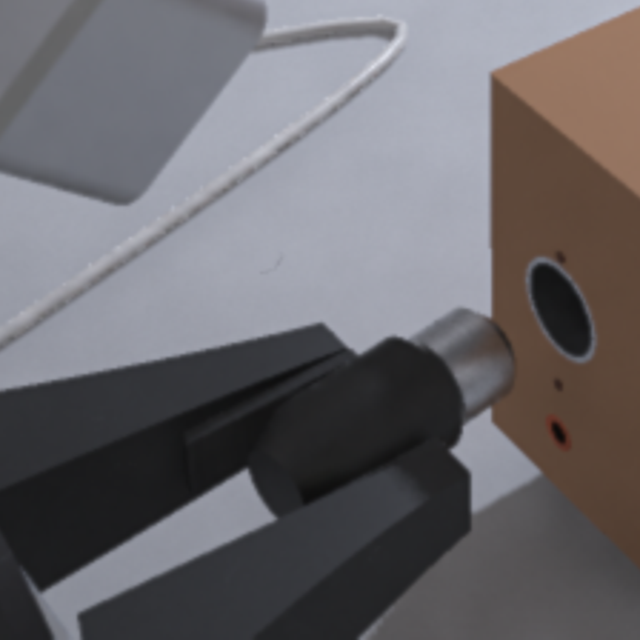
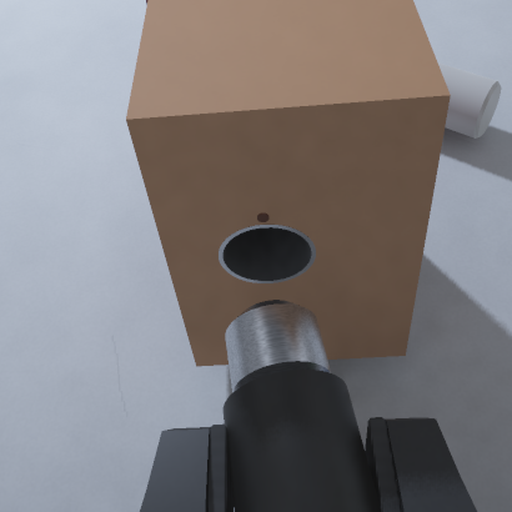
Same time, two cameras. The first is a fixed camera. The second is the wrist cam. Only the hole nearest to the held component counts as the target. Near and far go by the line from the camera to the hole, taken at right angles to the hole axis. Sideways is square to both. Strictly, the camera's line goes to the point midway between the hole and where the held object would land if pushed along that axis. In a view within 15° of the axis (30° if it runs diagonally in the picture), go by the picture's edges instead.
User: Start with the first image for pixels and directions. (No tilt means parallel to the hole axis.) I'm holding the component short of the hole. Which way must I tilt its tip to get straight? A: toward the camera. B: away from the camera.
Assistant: A
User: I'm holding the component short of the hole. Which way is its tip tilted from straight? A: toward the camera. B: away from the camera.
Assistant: B
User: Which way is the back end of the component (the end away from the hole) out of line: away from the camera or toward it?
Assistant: Toward it
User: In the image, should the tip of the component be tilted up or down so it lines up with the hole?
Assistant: down
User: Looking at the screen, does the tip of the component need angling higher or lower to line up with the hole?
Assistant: Lower
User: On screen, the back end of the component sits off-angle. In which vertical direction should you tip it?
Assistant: Up
